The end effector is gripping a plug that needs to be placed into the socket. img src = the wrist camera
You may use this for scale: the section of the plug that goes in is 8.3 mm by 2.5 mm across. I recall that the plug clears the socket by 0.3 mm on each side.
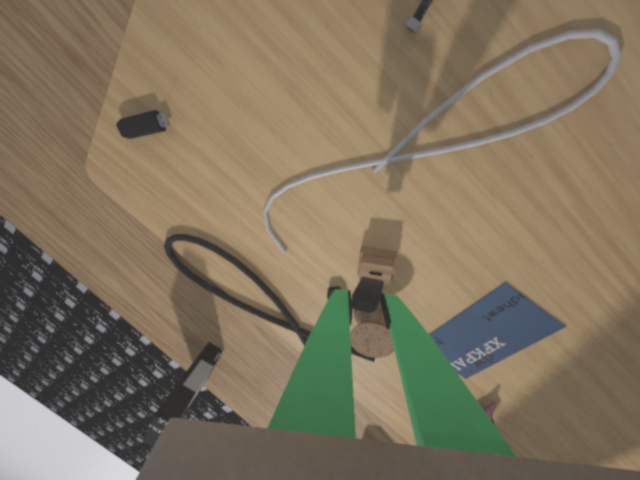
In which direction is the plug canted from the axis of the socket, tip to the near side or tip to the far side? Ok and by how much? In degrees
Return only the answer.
18° to the far side
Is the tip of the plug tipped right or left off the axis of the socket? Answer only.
Right
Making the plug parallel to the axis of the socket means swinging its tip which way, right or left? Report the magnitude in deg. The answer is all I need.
5° left
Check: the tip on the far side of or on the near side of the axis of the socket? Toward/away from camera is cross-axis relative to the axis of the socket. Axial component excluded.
Near side
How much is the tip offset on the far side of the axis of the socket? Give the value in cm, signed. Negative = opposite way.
-0.44
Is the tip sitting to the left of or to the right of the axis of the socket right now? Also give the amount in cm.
0.08 cm left
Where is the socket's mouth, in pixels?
(375, 273)
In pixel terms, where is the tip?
(373, 280)
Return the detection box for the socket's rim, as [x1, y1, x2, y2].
[368, 270, 382, 276]
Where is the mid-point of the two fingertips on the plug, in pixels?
(365, 295)
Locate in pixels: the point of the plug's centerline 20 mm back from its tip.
(368, 291)
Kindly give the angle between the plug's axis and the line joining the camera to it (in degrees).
19
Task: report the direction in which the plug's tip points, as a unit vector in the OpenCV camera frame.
[0.31, -0.17, 0.94]
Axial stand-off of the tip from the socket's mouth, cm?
1.39 cm
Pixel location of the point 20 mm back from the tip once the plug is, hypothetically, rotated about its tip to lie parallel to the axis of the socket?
(370, 301)
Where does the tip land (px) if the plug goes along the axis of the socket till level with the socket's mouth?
(375, 267)
